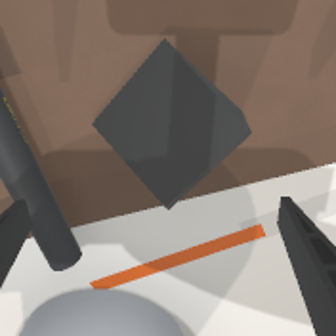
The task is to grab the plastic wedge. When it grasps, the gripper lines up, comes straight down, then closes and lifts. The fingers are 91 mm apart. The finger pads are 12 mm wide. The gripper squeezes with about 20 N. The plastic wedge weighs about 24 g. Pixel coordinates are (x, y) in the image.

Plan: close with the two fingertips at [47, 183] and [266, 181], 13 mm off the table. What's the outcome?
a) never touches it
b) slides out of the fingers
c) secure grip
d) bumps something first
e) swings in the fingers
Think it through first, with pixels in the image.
Way in: clear.
The fingers overlap it by 10 mm from their tips.
They meet a corner or a slope.
That's too steep for friction to hold.
Answer: b
